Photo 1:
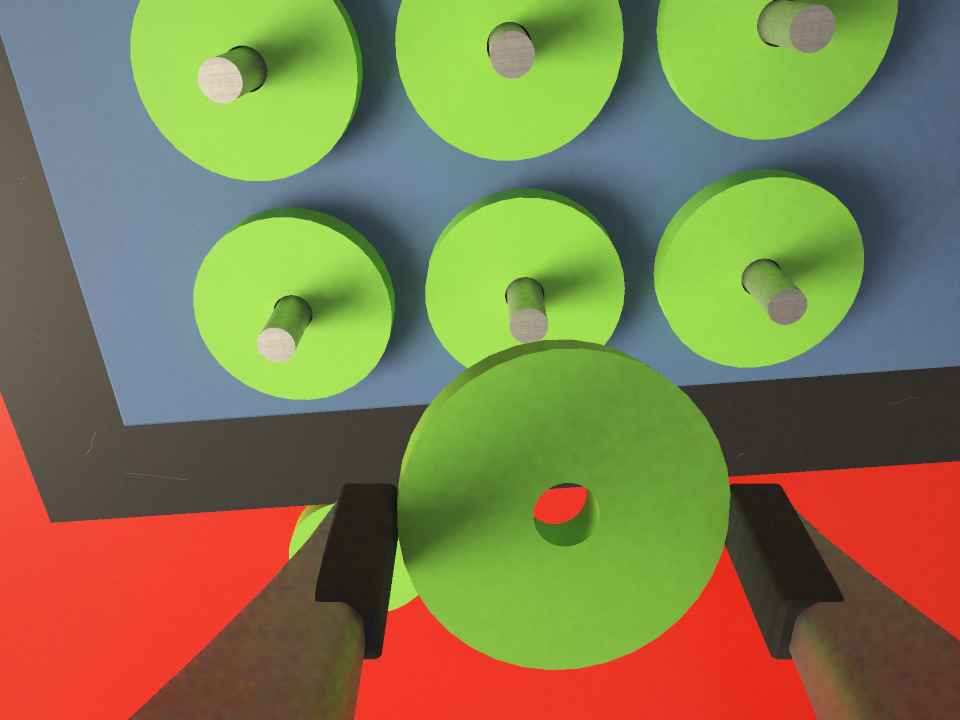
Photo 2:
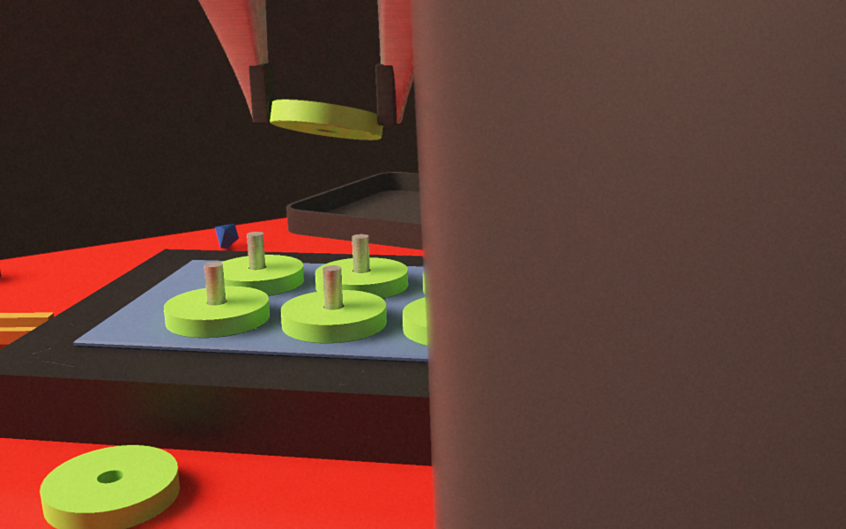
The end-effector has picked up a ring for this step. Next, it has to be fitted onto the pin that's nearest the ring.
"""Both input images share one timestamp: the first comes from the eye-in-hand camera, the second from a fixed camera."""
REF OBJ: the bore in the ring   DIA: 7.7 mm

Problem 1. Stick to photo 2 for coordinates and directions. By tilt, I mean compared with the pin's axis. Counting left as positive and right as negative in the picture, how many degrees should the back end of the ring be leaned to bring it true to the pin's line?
10.0°
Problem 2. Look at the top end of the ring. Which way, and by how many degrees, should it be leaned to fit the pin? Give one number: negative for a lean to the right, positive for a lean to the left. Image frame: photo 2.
+10.0°
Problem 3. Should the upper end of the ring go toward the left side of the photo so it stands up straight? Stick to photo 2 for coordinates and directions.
Yes
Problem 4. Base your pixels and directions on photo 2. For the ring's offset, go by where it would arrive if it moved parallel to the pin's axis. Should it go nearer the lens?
No
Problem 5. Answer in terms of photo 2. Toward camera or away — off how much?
0.8 mm toward the camera.
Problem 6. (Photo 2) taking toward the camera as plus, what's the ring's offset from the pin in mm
+0.8 mm
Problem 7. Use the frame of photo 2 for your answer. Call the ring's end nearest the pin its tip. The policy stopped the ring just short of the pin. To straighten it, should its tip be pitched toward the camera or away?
Its tip should be pitched away from the camera.
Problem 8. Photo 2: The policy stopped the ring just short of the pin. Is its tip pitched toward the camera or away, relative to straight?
Its tip is pitched toward the camera.
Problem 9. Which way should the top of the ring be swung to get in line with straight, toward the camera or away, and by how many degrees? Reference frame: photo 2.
Toward the camera, 13.3°
